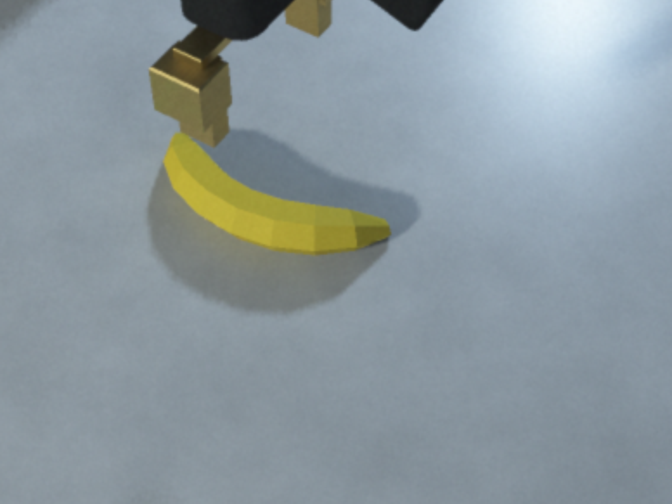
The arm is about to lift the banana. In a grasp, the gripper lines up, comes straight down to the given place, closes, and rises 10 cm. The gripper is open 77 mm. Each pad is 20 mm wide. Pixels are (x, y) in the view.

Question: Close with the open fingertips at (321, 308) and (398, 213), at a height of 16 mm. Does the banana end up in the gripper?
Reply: No
